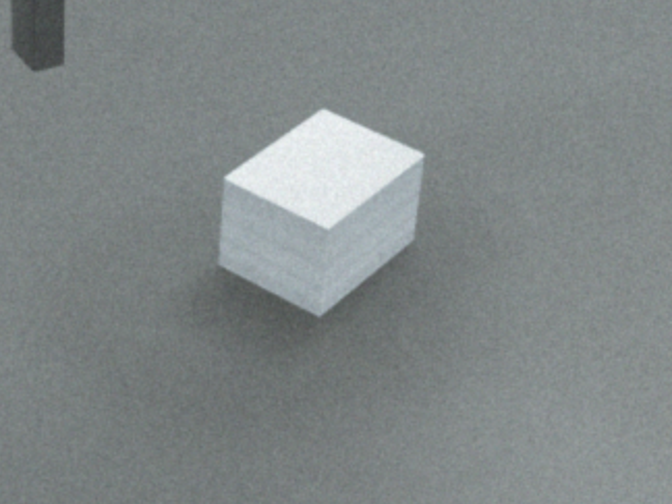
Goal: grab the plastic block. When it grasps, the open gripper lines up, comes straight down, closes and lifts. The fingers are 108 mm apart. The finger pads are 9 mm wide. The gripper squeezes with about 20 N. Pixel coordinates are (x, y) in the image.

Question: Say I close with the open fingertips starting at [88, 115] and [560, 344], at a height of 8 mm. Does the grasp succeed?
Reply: Yes
